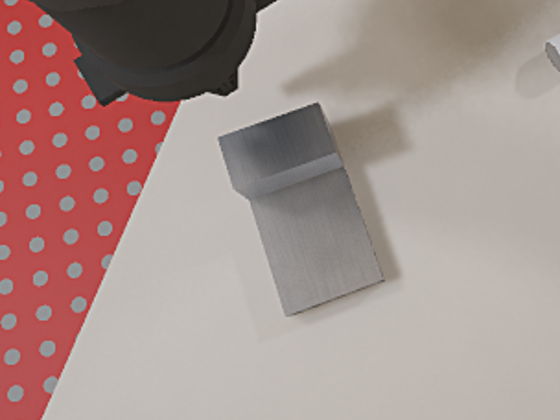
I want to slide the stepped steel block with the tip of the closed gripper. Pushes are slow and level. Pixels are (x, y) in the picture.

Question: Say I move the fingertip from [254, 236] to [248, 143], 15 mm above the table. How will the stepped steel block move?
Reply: It slides, and turns clockwise by about 40° (seen from above).
